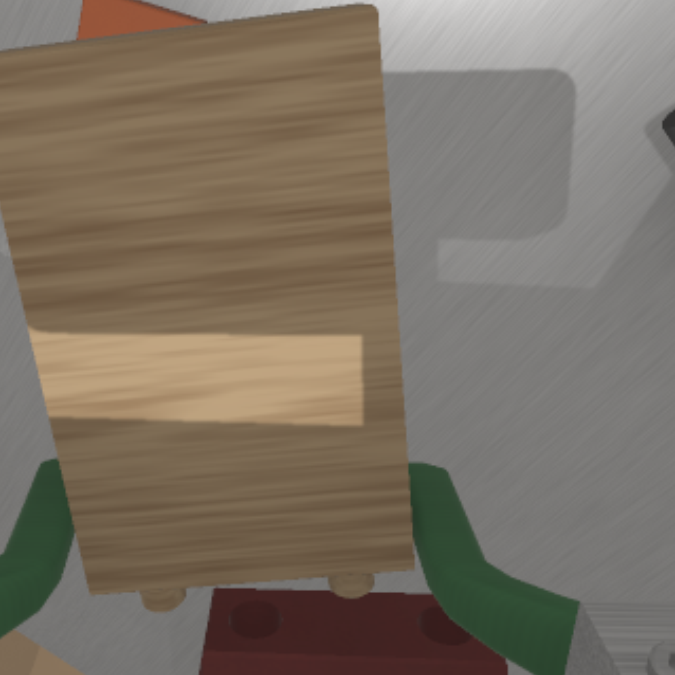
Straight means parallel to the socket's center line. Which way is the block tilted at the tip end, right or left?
Right
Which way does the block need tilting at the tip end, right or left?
Left
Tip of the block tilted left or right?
Right
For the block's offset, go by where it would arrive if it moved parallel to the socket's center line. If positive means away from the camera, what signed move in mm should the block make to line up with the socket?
-1 mm
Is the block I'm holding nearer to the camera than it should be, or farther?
It's farther than it should be.
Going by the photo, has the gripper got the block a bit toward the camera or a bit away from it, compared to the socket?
A bit away from the camera, 1 mm.
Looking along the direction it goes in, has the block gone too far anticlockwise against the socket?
Yes
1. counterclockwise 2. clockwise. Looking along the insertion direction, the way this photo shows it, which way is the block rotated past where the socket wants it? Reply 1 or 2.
1
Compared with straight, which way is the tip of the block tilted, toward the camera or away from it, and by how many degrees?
Away from the camera, 4°
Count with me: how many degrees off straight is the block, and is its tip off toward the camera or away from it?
4 degrees, away from the camera.
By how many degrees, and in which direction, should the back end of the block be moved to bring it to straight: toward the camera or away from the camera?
4°, away from the camera
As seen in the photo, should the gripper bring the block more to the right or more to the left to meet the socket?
It should bring it more to the right.
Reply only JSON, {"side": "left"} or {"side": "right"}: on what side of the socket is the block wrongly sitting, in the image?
{"side": "left"}
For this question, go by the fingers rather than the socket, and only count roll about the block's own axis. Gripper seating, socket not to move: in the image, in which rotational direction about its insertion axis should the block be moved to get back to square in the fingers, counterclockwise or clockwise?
Counterclockwise
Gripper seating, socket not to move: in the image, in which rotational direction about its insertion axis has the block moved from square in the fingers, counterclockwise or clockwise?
Clockwise
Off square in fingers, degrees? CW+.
+2°
